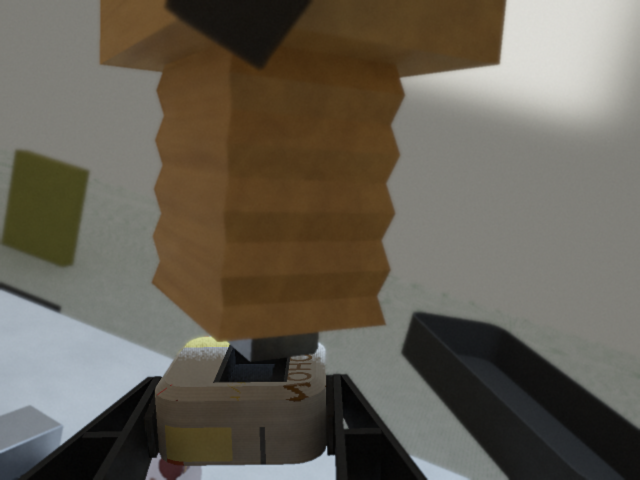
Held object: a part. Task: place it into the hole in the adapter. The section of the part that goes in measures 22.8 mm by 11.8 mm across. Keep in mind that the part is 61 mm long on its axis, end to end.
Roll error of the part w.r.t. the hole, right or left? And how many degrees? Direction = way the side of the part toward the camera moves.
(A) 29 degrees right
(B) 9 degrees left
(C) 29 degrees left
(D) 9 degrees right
A
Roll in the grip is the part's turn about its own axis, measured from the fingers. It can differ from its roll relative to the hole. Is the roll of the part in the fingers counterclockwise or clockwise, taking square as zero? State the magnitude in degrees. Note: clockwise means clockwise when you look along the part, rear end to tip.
Counterclockwise, 29 degrees
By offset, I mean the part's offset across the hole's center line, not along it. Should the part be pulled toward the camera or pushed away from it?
pushed
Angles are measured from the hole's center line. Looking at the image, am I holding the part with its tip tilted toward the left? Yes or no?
Yes
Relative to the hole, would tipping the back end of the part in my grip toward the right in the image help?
No
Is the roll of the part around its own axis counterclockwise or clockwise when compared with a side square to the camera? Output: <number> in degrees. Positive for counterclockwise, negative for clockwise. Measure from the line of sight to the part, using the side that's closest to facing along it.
24
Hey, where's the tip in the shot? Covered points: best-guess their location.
[256, 337]
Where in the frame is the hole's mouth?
[256, 358]
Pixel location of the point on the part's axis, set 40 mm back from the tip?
[268, 102]
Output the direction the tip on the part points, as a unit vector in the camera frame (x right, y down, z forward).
[-0.06, 0.99, 0.14]
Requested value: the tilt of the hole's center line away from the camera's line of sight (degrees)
69 degrees
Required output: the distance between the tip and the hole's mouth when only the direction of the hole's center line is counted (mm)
16.8 mm
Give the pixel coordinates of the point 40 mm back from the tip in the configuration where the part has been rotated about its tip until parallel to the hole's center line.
[247, 101]
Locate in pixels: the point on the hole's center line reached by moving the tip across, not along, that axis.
[254, 288]
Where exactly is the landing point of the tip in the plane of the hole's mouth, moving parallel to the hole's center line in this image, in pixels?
[259, 427]
